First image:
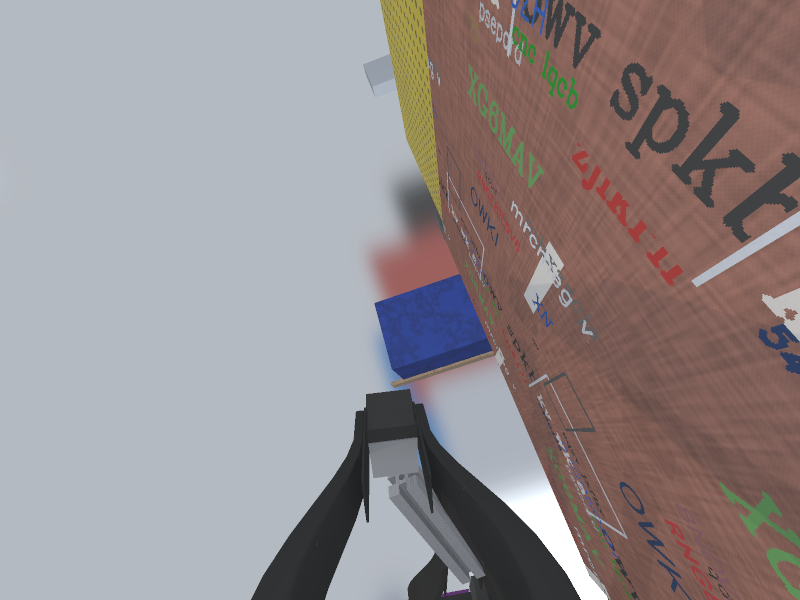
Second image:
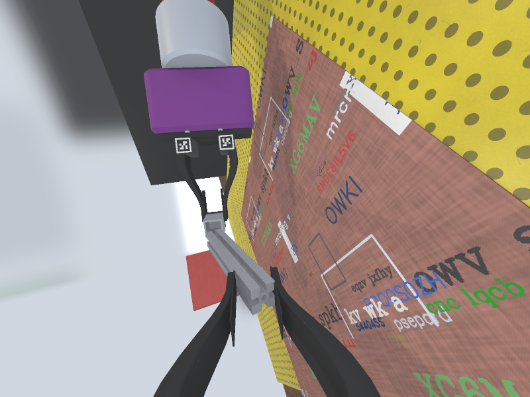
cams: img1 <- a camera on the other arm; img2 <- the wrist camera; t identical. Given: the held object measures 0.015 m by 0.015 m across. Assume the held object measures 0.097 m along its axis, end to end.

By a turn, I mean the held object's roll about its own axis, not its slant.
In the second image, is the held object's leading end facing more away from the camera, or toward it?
Away

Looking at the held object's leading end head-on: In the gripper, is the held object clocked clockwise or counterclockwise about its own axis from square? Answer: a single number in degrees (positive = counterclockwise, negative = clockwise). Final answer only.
0
